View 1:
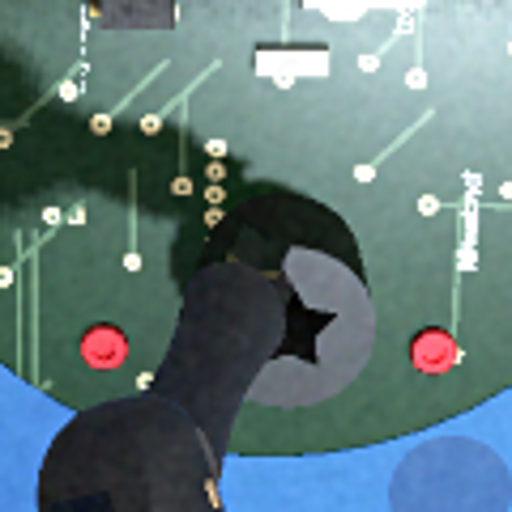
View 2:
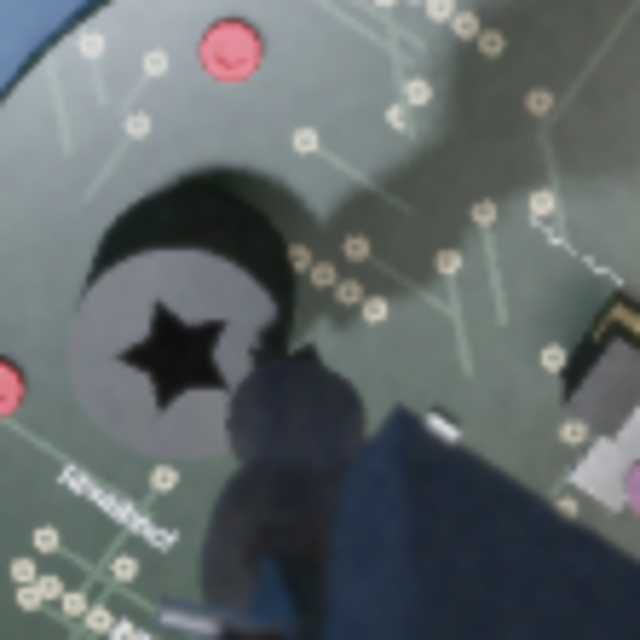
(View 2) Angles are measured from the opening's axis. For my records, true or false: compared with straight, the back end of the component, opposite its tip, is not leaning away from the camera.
True

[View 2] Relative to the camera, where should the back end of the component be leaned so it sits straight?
Away from the camera

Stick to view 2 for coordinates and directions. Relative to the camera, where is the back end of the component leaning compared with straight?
Toward the camera

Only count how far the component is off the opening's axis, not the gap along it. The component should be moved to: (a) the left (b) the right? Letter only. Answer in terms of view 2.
a

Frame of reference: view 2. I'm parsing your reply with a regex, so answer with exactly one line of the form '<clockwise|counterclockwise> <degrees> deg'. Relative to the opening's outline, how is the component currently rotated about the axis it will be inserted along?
counterclockwise 20 deg

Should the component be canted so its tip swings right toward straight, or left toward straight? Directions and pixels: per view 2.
Right

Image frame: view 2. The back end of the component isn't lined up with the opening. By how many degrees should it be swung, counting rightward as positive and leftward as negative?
-5°
